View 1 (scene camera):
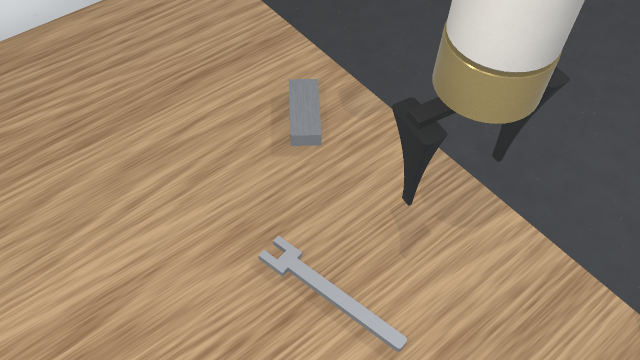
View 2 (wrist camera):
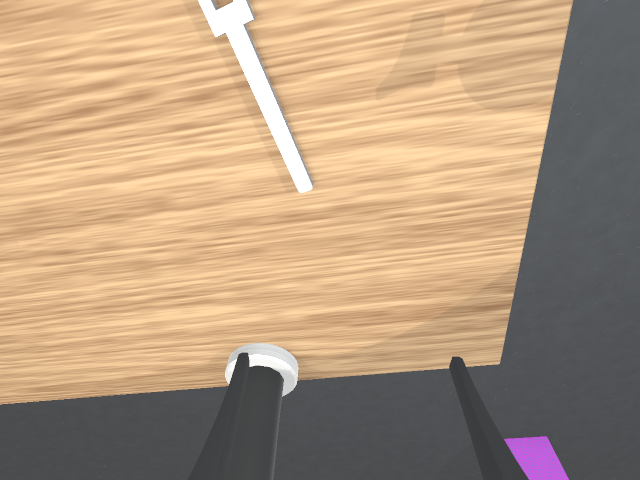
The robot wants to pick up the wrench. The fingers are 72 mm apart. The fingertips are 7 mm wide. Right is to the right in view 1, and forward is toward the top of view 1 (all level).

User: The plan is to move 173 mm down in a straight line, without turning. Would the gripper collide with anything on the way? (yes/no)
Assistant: no
